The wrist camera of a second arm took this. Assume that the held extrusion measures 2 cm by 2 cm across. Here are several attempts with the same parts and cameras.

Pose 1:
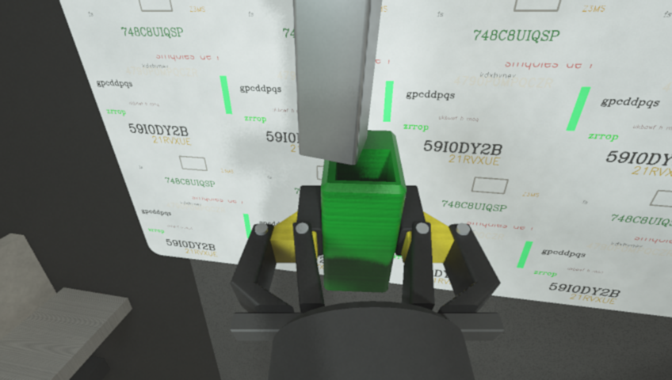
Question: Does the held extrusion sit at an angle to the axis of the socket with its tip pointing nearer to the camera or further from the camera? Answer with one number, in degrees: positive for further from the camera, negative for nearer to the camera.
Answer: 0
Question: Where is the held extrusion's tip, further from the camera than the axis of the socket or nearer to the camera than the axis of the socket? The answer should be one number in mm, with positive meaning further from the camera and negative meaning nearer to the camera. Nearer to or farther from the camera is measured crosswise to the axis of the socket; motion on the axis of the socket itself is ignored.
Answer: 1.4
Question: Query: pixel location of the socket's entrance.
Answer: [364, 163]

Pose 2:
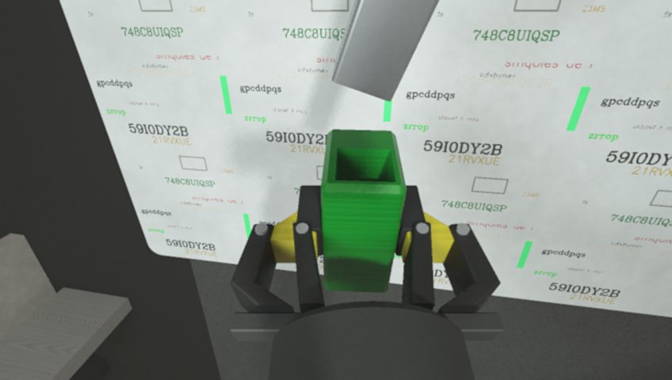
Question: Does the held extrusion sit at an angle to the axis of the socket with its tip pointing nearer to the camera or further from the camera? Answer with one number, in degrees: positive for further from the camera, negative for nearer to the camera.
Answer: 0
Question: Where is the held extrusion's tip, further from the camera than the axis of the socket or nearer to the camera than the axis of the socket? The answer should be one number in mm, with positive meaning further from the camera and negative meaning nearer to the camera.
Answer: 9.7
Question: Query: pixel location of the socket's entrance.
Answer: [364, 163]

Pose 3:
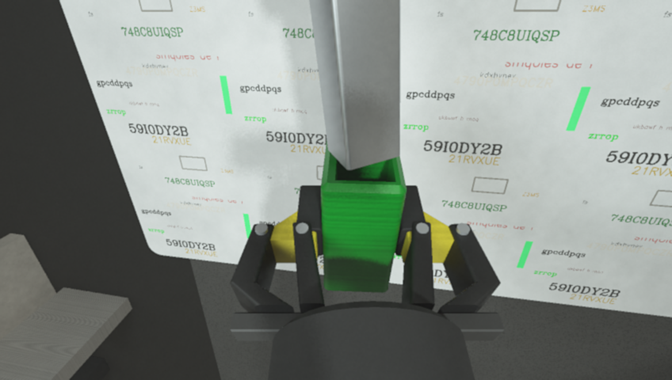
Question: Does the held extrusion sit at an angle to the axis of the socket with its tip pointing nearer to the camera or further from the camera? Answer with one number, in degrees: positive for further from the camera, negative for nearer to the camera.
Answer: -7
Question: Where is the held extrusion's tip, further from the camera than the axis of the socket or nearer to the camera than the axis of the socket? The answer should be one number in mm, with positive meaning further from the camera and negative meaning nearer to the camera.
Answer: 1.4
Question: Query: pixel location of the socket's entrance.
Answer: [364, 163]

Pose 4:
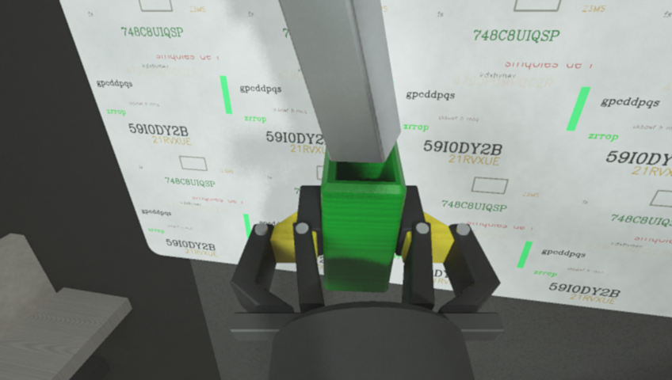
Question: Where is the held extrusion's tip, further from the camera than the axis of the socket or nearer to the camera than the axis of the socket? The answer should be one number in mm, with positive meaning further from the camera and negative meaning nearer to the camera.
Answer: -0.1
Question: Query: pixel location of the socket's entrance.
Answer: [364, 163]

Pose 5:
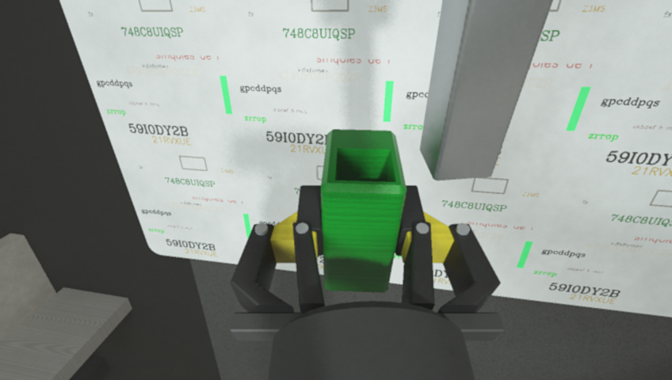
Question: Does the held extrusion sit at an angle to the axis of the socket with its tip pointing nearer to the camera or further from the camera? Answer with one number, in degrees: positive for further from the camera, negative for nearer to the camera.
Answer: 2
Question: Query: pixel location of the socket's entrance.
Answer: [364, 163]
